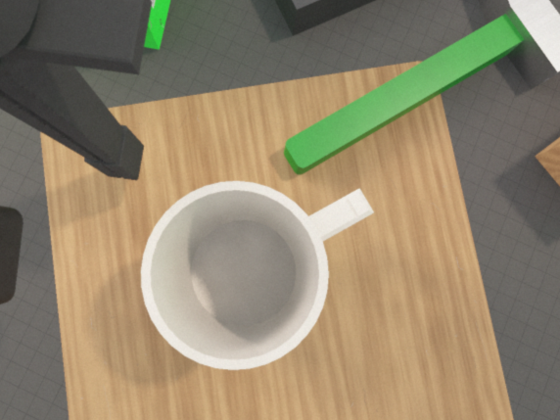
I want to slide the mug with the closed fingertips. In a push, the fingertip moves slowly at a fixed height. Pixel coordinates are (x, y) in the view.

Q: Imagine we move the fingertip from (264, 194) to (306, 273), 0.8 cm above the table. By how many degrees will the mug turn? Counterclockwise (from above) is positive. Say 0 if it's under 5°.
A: -38
